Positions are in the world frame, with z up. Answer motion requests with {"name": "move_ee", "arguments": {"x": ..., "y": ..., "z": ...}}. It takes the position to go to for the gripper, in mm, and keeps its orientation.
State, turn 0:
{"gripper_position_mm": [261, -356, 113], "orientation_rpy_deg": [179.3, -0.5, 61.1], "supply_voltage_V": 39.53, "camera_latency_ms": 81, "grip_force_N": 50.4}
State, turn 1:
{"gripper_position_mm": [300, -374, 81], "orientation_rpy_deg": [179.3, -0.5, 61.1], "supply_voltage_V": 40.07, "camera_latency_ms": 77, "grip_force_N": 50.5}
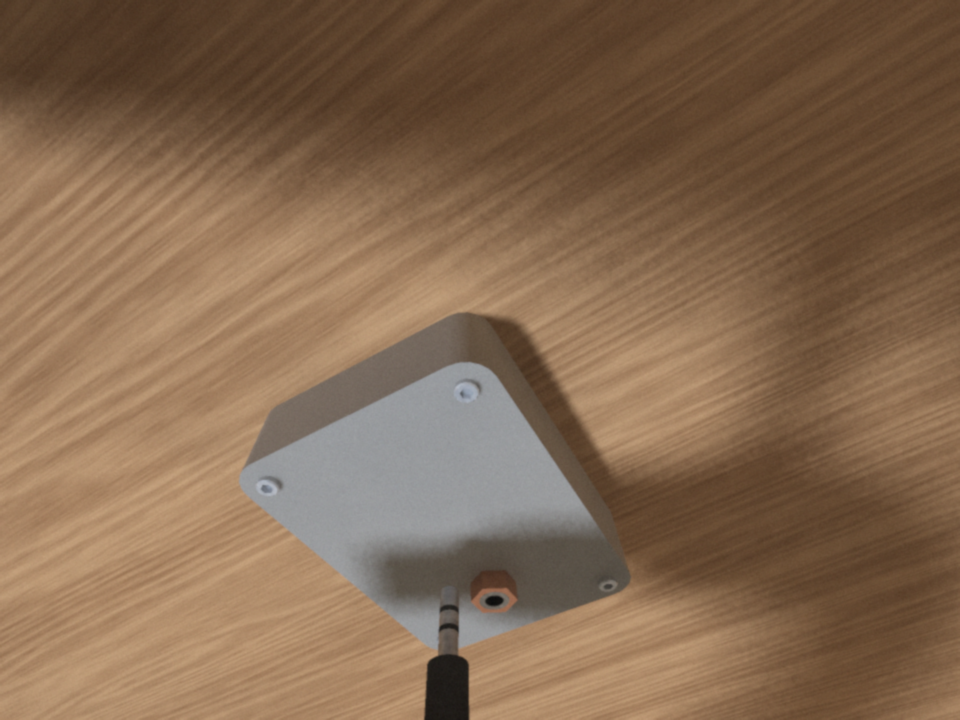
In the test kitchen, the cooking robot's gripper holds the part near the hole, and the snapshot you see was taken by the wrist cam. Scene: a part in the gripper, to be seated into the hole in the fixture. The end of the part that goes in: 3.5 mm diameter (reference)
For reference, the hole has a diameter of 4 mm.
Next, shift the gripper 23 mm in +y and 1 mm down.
{"name": "move_ee", "arguments": {"x": 300, "y": -351, "z": 80}}
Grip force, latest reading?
50.5 N
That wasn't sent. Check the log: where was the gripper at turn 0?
[261, -356, 113]
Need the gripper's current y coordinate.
-374
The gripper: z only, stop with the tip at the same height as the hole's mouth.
{"name": "move_ee", "arguments": {"x": 300, "y": -374, "z": 74}}
